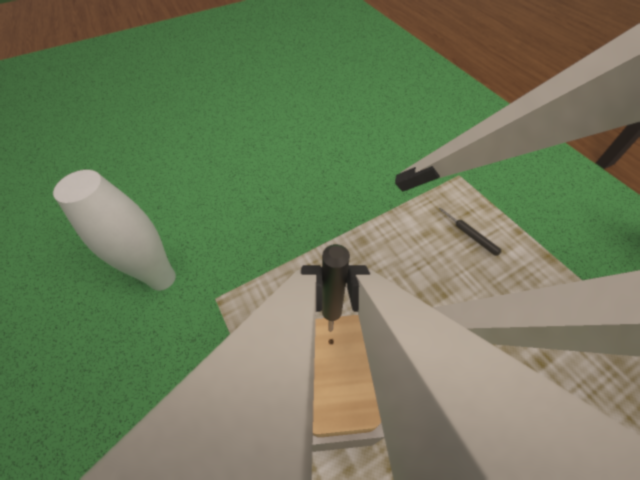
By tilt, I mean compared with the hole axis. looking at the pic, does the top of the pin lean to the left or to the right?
right
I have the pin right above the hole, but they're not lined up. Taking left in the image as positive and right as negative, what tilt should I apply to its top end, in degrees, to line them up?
2°
